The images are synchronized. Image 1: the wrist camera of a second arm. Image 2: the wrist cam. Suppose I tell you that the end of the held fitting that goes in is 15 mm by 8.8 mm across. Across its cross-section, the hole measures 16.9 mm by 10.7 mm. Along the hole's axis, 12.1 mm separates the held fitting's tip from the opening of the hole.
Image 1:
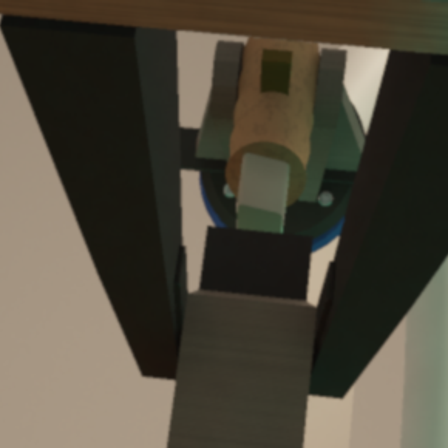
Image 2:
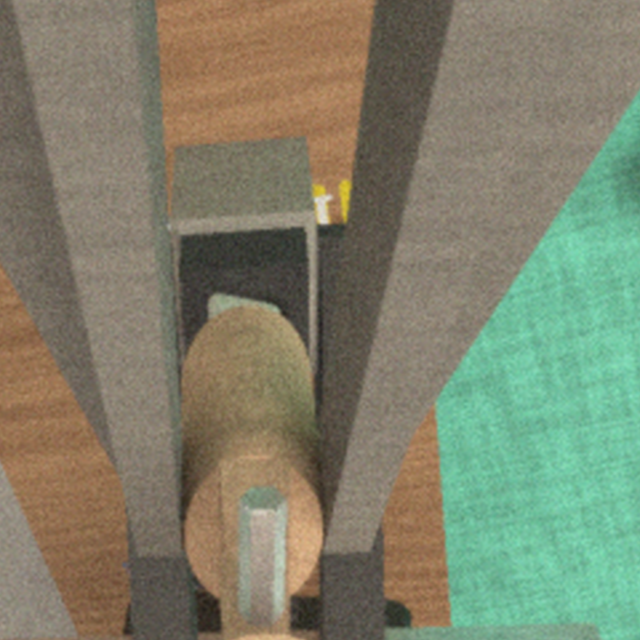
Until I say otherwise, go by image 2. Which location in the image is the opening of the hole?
(246, 345)
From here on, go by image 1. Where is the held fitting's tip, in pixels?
(259, 226)
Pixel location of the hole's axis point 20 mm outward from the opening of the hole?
(267, 166)
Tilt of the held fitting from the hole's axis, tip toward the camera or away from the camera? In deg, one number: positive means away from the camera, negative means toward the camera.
1.1
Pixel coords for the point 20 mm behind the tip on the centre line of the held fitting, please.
(271, 134)
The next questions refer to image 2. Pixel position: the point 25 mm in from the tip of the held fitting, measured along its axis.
(249, 458)
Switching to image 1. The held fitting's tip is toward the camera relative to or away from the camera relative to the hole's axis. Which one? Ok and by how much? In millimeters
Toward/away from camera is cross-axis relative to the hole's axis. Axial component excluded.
away, 7.4 mm
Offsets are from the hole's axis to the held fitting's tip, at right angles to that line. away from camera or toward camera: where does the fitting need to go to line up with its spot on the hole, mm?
toward camera, 7.4 mm
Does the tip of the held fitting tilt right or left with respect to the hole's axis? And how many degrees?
left, 0.8°
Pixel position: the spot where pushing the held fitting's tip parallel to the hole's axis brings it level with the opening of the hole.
(252, 284)
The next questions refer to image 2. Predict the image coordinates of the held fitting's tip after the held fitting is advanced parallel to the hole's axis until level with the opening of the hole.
(242, 297)
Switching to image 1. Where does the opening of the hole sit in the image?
(256, 265)
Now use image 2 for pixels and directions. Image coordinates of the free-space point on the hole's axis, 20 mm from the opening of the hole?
(248, 425)
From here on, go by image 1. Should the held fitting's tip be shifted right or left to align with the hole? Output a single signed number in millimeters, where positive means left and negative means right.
-0.2
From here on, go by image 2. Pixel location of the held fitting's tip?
(243, 343)
